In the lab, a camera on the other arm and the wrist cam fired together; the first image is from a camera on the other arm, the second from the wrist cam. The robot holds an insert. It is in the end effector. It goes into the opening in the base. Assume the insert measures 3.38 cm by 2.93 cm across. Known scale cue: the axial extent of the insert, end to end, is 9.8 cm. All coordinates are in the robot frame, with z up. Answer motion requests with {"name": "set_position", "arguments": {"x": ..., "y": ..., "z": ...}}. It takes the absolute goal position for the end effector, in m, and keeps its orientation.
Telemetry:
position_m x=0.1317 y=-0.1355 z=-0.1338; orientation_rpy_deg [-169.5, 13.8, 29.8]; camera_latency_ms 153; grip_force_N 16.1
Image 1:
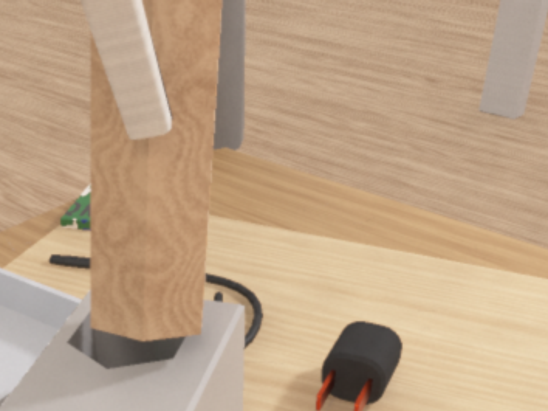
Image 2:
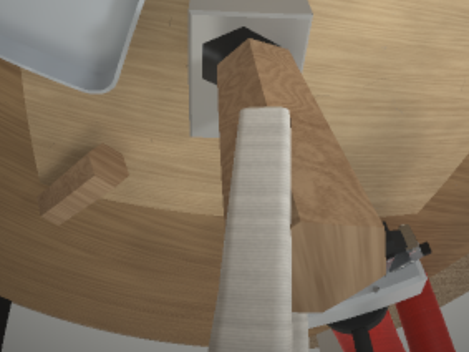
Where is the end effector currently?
x=0.1317 y=-0.1355 z=-0.1338
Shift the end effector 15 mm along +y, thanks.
{"name": "set_position", "arguments": {"x": 0.1317, "y": -0.1205, "z": -0.1338}}
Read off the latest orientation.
[-169.5, 13.8, 29.8]
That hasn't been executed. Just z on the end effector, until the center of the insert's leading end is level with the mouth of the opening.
{"name": "set_position", "arguments": {"x": 0.1317, "y": -0.1355, "z": -0.1397}}
